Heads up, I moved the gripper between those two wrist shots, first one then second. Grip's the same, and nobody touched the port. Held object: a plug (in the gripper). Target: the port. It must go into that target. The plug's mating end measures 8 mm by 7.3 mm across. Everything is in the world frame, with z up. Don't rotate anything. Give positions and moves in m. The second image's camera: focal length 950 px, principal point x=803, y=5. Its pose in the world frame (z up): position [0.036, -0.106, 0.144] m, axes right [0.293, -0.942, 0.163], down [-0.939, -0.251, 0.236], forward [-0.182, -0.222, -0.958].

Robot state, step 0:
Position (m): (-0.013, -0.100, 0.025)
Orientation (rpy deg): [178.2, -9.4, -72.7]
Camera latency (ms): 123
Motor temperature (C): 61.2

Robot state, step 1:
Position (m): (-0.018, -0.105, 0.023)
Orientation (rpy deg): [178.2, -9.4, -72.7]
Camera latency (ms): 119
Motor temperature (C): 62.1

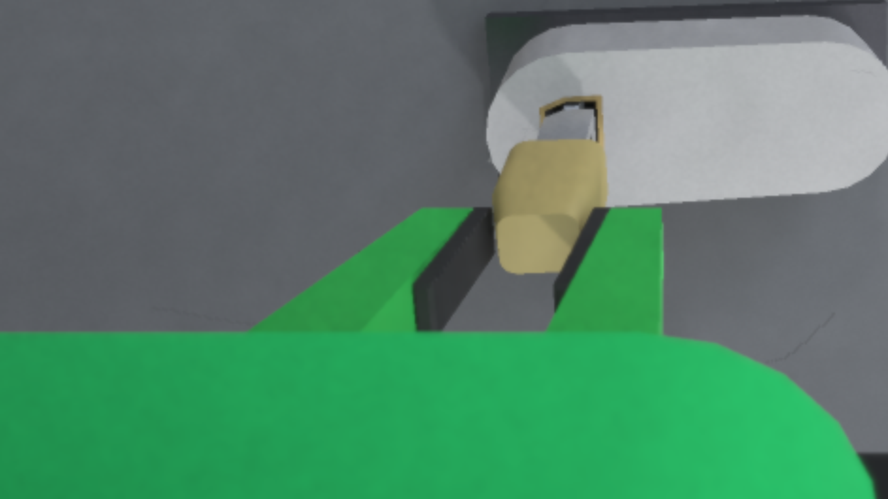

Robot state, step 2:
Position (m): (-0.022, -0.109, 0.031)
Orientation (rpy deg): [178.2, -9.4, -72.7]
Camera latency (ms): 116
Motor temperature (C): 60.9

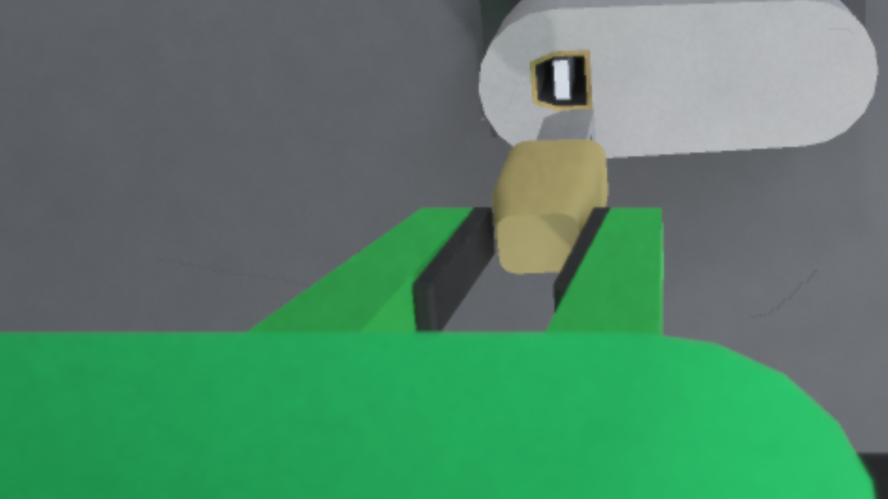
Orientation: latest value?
[178.2, -9.4, -72.7]
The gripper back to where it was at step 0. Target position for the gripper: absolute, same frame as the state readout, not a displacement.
(-0.013, -0.100, 0.025)
